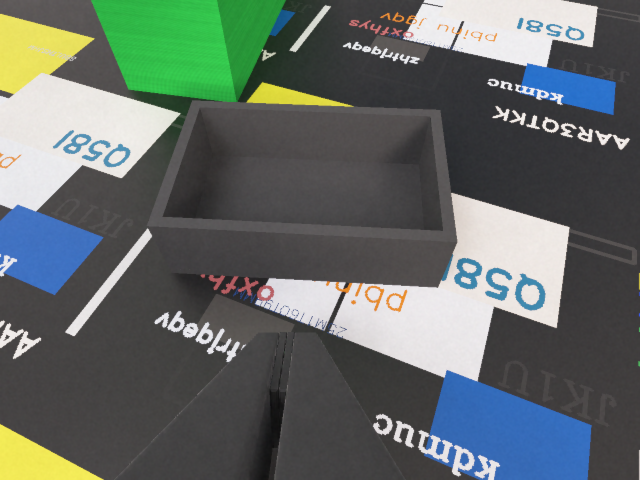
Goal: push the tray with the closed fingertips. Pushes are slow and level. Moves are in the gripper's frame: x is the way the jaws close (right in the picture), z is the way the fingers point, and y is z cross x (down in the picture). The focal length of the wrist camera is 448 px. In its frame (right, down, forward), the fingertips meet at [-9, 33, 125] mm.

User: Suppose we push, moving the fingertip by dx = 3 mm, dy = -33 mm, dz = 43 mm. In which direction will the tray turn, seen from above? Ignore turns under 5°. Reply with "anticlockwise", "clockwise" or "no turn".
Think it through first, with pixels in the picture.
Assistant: The push goes from [288, 356] to [304, 206].
In the picture, it goes mostly up.
The center of mass is at [309, 196]. Projected to the push's height, it's at [308, 179].
The push's line passes through the center of mass.
Pushing up, through the center of mass, slides it with almost no turn.
Answer: no turn

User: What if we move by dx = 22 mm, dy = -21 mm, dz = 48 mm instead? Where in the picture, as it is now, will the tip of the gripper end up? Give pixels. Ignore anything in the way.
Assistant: [356, 234]

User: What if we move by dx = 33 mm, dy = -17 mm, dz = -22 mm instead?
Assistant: [425, 344]

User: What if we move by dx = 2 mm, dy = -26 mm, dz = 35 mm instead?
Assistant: [300, 231]

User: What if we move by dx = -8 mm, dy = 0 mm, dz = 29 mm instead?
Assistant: [271, 309]
